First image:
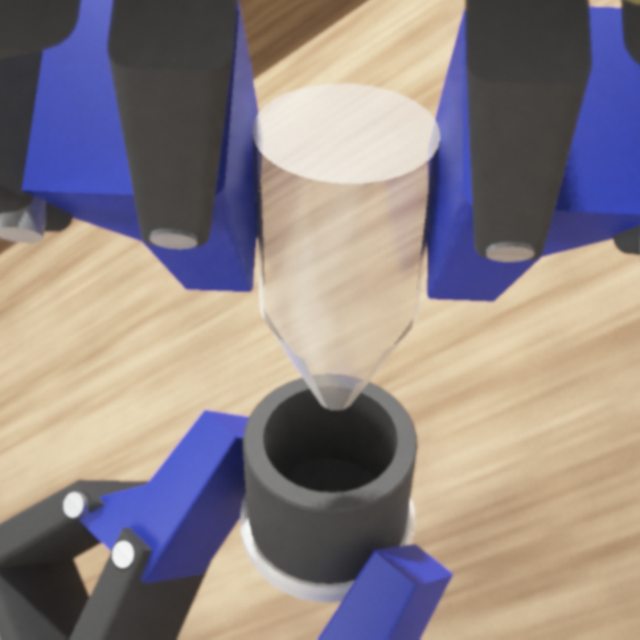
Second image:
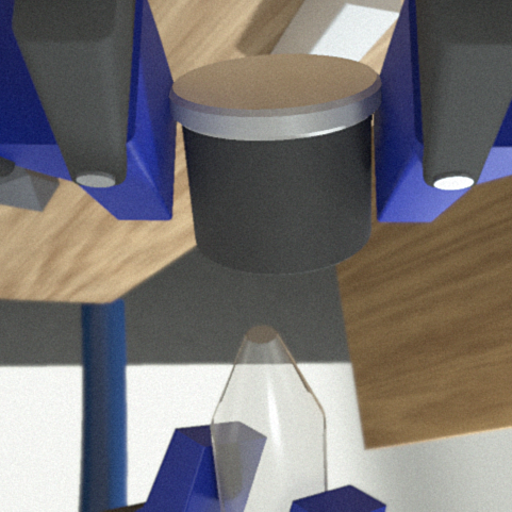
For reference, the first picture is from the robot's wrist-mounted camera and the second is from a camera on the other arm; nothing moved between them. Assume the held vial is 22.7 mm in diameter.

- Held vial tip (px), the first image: (335, 396)
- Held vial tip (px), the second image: (261, 334)
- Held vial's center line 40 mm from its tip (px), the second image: (273, 492)
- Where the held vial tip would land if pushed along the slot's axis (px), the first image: (333, 468)
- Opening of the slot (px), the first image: (330, 436)
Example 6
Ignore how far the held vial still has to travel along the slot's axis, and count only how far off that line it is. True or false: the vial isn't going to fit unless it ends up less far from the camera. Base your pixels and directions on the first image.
False
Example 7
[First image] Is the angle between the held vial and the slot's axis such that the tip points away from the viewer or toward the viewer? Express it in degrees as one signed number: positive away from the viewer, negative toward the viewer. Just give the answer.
0.0
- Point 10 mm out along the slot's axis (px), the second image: (285, 279)
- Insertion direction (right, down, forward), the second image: [-0.05, -0.89, -0.45]
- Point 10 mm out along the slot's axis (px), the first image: (331, 399)
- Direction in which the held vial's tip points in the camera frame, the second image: [-0.05, -0.89, -0.45]
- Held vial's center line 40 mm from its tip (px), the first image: (344, 187)
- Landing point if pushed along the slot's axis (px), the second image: (254, 245)
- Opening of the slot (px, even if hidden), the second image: (283, 231)
